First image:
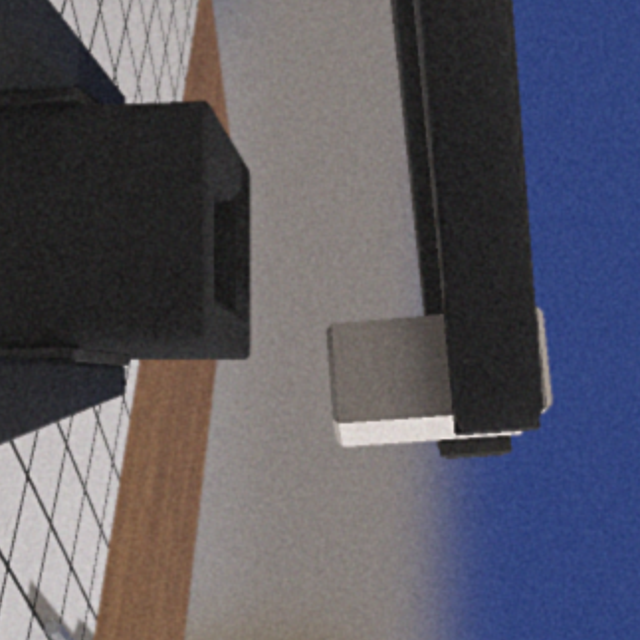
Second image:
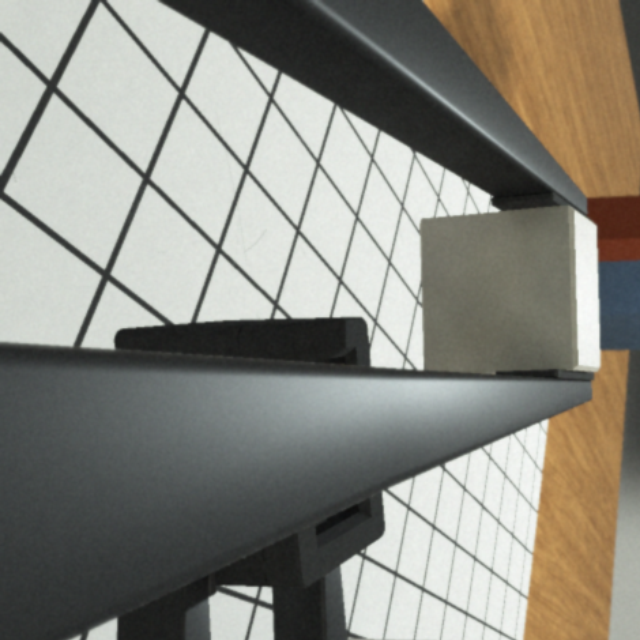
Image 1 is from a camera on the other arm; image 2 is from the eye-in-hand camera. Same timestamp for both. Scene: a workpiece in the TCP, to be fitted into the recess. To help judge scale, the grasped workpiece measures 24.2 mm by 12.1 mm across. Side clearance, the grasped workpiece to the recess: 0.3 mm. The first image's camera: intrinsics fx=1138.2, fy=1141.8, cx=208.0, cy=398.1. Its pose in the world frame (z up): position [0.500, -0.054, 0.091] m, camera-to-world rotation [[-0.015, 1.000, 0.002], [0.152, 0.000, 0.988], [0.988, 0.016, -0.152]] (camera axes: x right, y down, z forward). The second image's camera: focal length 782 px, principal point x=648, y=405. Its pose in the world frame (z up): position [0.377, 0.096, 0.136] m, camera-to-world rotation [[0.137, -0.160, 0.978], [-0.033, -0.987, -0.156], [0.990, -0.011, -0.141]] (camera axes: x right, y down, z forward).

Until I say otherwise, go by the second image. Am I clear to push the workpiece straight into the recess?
No. Swing the workpiece's rear end 4° to the far side, pivoting on its leading end. Twist it 9° counterclockwise, as seen from its rear end. Move the workpiece 2.17 cm toward the bottom of the picture and 1.39 cm to the near side. Then slide it straight in.
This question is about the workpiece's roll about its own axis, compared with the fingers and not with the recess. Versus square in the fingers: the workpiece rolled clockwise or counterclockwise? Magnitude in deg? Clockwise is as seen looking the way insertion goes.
0°
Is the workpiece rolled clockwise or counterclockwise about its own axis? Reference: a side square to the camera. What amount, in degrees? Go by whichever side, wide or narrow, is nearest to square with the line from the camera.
Clockwise, 8°
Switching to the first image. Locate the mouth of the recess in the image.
x=232, y=246
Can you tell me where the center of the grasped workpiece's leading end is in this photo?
x=331, y=390
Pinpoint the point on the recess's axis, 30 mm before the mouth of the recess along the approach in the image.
x=504, y=240
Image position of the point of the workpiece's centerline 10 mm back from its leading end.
x=410, y=384
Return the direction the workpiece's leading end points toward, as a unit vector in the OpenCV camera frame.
[-0.99, 0.08, 0.12]
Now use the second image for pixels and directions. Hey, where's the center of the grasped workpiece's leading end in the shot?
x=438, y=301
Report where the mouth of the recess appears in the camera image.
x=337, y=443
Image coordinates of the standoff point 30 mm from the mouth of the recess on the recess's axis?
x=532, y=443
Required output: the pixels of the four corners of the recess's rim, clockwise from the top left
x=304, y=364, x=352, y=355, x=366, y=511, x=321, y=537
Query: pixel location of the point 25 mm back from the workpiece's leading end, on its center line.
x=585, y=292
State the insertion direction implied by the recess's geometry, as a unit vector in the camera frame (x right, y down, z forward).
[-0.99, 0.01, 0.16]
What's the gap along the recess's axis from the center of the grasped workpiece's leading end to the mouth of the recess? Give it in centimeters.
1.03 cm
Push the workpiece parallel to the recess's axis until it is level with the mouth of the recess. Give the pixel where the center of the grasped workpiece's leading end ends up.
x=379, y=303
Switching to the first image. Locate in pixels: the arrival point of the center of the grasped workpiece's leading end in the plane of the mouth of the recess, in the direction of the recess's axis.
x=252, y=390
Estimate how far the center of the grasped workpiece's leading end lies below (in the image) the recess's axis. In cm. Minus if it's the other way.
1.74
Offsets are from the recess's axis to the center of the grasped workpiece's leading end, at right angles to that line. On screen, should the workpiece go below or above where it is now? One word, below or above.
above
